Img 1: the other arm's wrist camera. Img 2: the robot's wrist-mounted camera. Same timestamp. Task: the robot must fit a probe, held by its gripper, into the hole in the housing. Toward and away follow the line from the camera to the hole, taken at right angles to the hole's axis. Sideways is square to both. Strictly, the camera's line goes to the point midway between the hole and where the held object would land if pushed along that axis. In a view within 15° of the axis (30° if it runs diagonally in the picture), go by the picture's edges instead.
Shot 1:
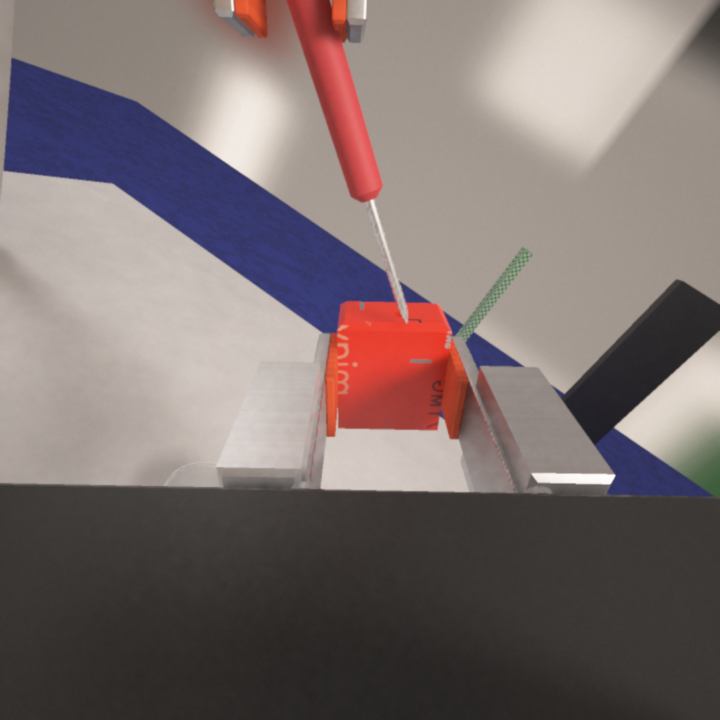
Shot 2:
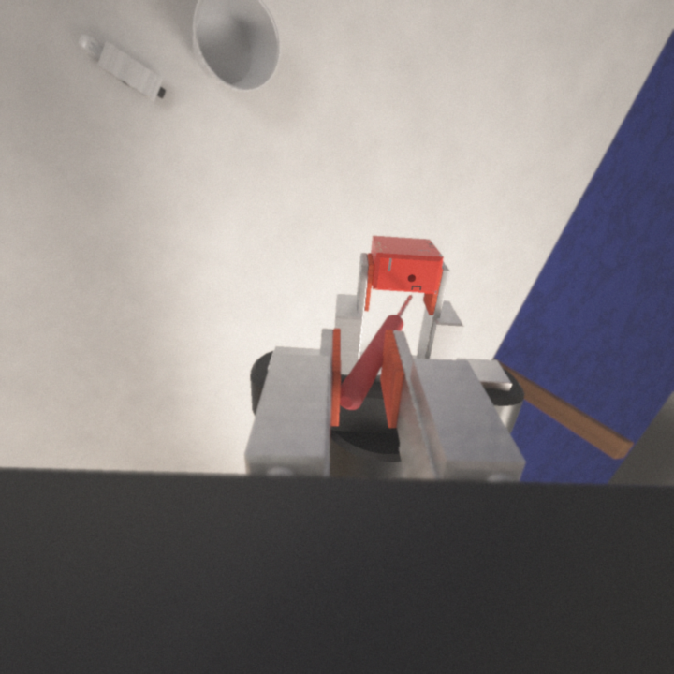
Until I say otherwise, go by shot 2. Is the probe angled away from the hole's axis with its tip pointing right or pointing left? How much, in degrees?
Right, 17.3°
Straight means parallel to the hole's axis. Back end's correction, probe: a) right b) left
a
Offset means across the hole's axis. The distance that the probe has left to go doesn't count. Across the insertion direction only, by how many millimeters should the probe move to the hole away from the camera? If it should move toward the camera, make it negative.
-7.3 mm
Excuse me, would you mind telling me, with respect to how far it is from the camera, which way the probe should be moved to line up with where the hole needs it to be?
Nearer the camera
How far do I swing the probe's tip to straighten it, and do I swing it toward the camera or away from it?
10.0°, toward the camera
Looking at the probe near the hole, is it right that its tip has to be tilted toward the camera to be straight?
Yes
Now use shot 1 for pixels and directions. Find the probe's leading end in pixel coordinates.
[407, 323]
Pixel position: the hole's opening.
[400, 314]
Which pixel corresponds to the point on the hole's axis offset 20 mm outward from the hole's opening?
[406, 241]
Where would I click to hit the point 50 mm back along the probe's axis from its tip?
[342, 112]
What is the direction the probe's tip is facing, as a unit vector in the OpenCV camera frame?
[0.32, 0.82, 0.47]
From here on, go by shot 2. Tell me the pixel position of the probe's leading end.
[411, 294]
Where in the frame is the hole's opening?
[411, 278]
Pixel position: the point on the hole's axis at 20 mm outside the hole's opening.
[418, 294]
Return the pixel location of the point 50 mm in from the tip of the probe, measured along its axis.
[383, 340]
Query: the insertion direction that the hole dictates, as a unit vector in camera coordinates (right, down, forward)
[0.02, -0.47, 0.88]
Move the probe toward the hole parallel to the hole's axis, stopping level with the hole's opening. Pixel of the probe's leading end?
[411, 294]
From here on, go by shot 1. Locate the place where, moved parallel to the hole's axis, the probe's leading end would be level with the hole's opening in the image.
[407, 325]
